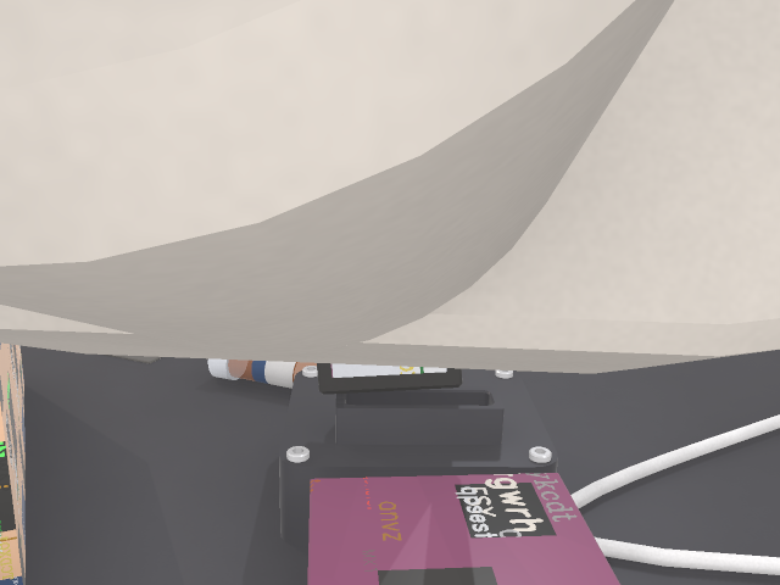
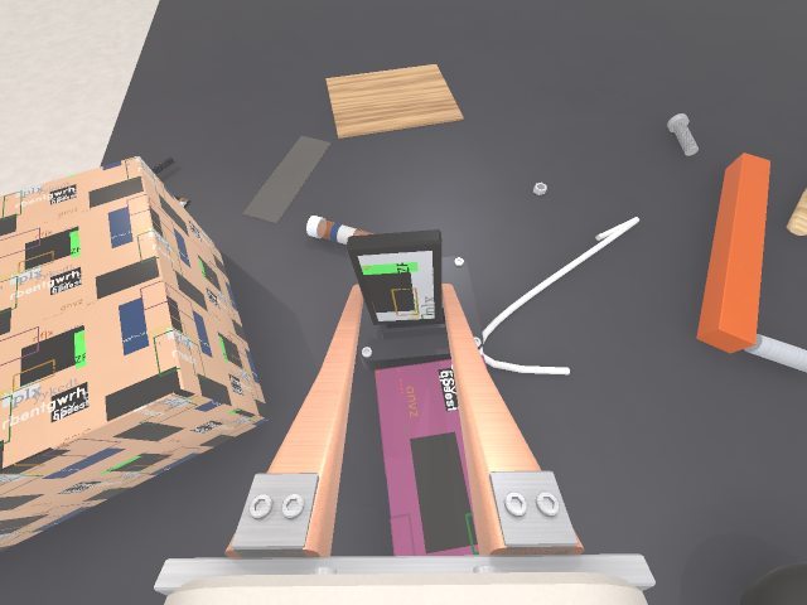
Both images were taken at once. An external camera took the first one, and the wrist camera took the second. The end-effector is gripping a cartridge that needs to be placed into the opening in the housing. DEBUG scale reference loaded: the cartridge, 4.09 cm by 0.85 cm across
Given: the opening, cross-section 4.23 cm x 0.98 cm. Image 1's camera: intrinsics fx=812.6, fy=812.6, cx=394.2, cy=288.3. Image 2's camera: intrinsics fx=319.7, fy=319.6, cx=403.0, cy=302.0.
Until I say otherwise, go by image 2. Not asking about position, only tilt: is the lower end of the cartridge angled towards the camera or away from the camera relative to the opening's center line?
towards
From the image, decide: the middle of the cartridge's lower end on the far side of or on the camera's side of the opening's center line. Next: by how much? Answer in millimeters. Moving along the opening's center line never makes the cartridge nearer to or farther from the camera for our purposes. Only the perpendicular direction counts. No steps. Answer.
camera's side, 2.5 mm
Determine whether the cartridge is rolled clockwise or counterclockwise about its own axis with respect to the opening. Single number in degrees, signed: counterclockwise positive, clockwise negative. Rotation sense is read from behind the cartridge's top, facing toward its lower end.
-5
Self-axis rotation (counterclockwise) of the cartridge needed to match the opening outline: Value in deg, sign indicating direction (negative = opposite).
5
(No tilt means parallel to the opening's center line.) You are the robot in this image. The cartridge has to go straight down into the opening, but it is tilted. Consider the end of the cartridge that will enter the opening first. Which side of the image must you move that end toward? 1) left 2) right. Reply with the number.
1
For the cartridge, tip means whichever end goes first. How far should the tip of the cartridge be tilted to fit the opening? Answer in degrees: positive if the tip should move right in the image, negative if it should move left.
-6°
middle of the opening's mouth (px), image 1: [418, 397]
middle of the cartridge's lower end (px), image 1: [391, 388]
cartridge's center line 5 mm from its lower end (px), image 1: [389, 371]
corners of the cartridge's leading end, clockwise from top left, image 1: [326, 388], [458, 381], [458, 387], [323, 394]
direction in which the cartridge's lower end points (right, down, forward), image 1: [0.07, 0.99, 0.14]
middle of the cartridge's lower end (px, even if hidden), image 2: [406, 318]
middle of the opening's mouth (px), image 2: [420, 317]
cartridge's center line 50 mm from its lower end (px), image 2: [397, 261]
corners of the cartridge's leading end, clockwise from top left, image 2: [375, 315], [439, 312], [440, 320], [374, 324]
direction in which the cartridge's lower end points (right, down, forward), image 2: [0.10, 0.57, 0.82]
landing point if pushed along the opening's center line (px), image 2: [406, 320]
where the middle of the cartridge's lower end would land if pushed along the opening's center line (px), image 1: [390, 398]
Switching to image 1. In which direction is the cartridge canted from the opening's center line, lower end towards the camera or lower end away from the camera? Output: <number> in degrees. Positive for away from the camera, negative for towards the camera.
-8
